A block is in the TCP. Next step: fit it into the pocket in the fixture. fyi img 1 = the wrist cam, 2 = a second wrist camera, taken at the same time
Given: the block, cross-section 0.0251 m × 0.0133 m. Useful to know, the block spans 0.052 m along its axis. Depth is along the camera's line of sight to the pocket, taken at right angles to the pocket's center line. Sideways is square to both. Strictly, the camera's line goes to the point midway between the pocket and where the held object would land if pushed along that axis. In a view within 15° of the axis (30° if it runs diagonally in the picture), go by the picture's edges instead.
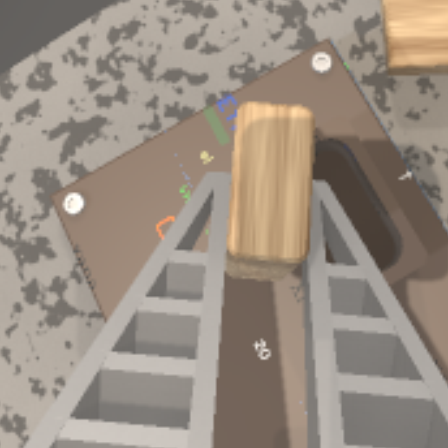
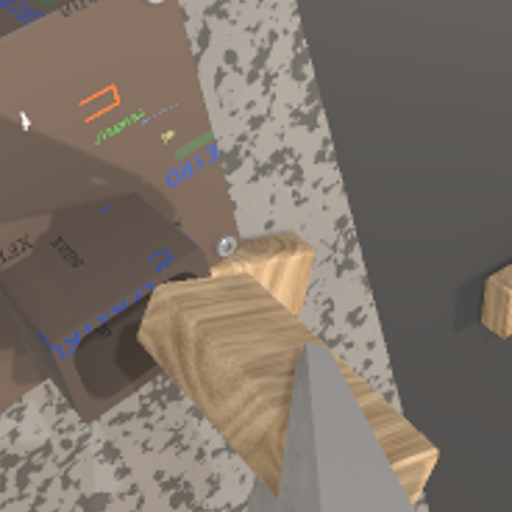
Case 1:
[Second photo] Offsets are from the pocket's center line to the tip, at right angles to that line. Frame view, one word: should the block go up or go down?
down
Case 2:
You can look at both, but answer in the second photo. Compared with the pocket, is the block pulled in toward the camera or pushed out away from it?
Pulled in
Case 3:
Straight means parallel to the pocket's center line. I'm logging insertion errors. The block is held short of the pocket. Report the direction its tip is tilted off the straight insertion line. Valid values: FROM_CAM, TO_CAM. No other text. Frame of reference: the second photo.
TO_CAM
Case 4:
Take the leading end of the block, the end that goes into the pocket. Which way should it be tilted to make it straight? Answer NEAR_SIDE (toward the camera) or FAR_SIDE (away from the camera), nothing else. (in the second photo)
FAR_SIDE
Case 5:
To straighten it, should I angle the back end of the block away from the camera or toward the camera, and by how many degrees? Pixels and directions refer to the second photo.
Toward the camera, 6 degrees
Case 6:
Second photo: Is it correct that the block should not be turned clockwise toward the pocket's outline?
Yes
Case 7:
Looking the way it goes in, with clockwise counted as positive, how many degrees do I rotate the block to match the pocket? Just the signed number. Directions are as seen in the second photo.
-33
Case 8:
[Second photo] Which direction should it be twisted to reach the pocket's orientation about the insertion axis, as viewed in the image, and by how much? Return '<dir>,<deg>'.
counterclockwise,33
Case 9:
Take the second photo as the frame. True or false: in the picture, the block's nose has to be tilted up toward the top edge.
False
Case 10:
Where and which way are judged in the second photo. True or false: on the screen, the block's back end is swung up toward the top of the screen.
False
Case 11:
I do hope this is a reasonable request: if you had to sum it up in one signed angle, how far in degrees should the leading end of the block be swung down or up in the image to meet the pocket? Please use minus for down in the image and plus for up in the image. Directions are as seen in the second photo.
-2°
